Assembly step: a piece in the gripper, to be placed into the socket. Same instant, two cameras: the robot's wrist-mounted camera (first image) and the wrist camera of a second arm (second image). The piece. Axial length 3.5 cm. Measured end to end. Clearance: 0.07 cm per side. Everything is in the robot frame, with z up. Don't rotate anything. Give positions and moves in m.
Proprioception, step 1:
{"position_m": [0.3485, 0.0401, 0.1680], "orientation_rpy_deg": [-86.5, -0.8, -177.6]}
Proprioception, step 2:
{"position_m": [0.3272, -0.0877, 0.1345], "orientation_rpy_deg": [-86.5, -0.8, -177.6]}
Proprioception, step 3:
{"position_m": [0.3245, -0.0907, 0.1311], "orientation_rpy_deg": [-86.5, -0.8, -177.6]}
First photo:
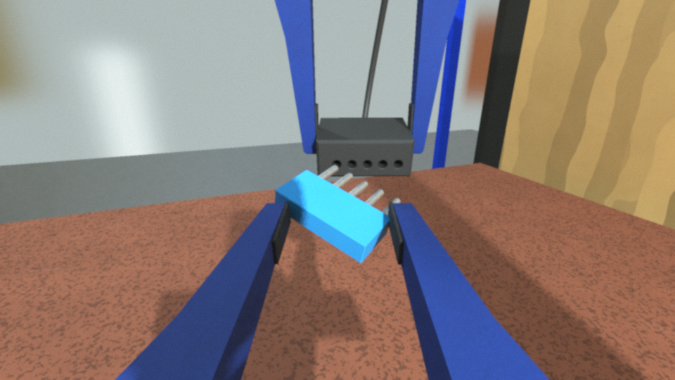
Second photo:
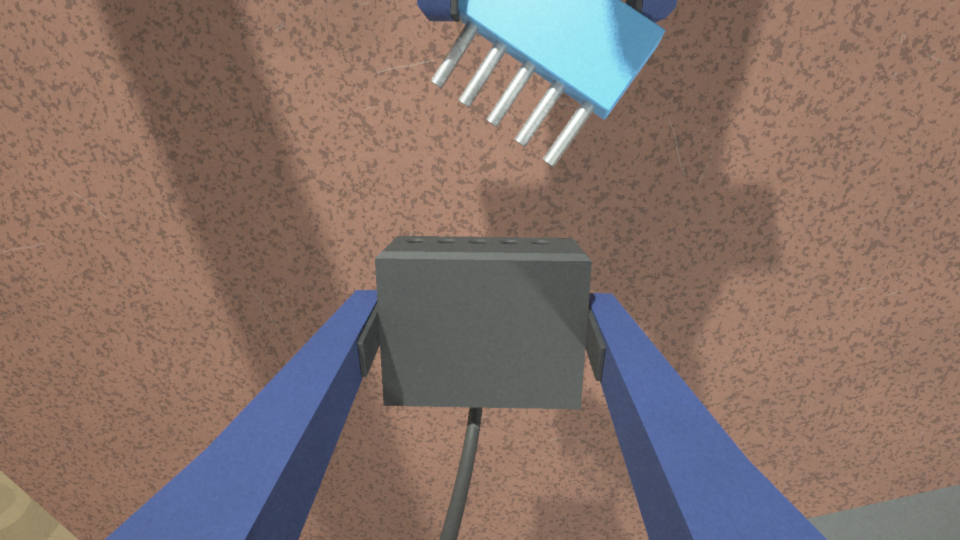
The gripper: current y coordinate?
-0.0907

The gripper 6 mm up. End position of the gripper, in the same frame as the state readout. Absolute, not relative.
[0.3245, -0.0907, 0.1371]
